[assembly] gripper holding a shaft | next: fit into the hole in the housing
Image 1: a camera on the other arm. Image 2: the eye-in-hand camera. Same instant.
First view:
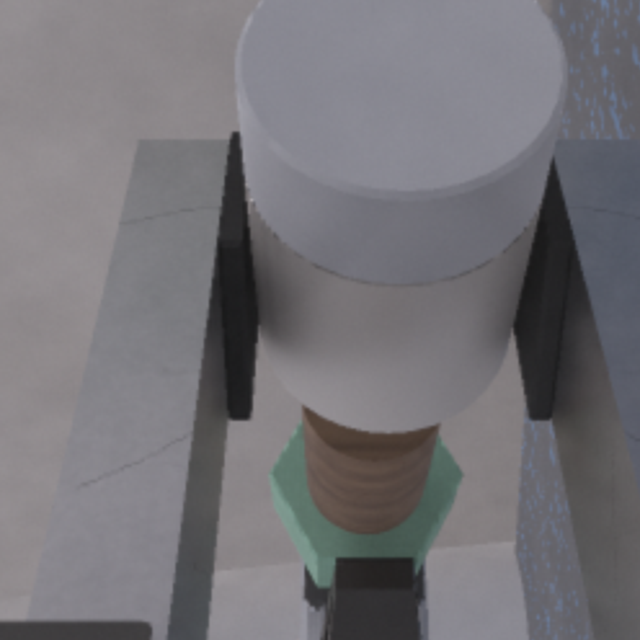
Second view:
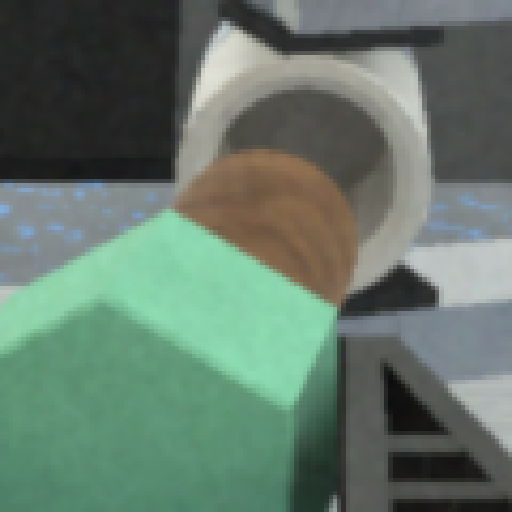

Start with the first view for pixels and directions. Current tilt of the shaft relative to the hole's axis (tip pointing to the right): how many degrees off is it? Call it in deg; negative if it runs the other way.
1
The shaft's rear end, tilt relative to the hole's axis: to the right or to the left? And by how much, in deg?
left, 1°
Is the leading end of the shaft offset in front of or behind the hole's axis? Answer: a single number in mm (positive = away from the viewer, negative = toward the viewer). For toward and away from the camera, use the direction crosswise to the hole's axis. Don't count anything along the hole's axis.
4
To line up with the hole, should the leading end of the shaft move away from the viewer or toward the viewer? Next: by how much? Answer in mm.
toward, 4 mm
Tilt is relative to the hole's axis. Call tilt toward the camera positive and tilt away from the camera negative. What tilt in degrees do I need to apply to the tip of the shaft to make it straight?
-8°
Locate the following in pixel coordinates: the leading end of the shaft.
(373, 388)
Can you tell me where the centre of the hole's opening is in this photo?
(384, 316)
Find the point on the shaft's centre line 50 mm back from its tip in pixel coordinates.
(365, 482)
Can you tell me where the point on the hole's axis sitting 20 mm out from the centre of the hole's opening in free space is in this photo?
(379, 393)
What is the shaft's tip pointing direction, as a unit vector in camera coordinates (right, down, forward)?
[0.00, -0.49, -0.87]
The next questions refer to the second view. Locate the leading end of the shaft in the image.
(264, 243)
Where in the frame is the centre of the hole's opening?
(304, 182)
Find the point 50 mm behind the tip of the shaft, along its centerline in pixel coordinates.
(160, 415)
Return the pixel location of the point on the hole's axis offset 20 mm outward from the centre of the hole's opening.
(301, 232)
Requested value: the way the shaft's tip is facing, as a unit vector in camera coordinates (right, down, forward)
[0.14, -0.30, 0.94]
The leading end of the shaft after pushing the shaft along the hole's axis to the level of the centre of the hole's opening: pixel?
(271, 176)
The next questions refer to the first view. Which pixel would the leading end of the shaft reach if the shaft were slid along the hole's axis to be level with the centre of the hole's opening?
(378, 288)
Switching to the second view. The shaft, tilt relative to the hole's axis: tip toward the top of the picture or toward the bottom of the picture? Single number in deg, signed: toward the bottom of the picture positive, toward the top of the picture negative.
0
